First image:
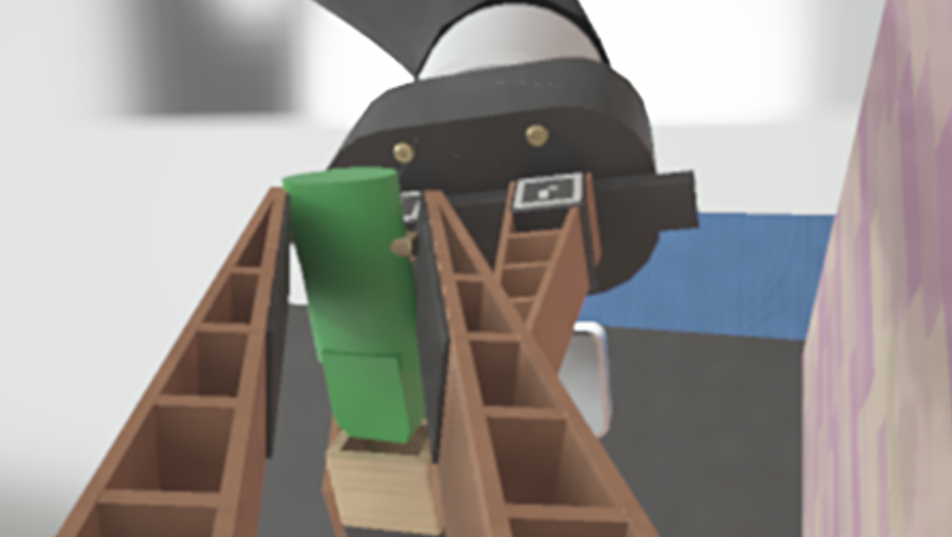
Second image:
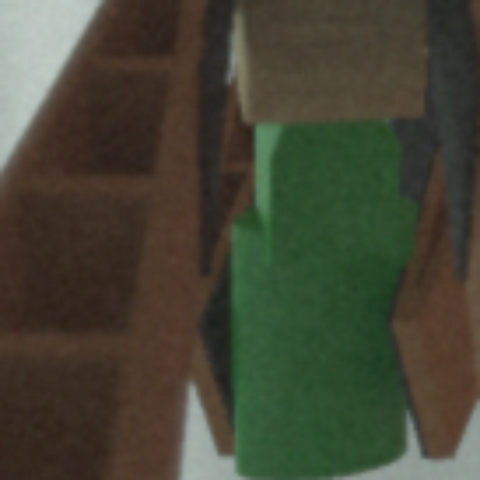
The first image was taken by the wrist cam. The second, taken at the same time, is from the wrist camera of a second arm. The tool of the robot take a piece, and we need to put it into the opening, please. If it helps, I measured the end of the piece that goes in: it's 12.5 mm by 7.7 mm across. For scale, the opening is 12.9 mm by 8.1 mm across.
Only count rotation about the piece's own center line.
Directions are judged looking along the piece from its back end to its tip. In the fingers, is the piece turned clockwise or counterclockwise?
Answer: Clockwise
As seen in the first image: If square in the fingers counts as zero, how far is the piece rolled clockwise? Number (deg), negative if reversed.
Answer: 28
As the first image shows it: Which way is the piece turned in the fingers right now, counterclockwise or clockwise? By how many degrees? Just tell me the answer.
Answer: Clockwise, 28 degrees
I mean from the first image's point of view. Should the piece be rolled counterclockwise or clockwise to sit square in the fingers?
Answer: Counterclockwise
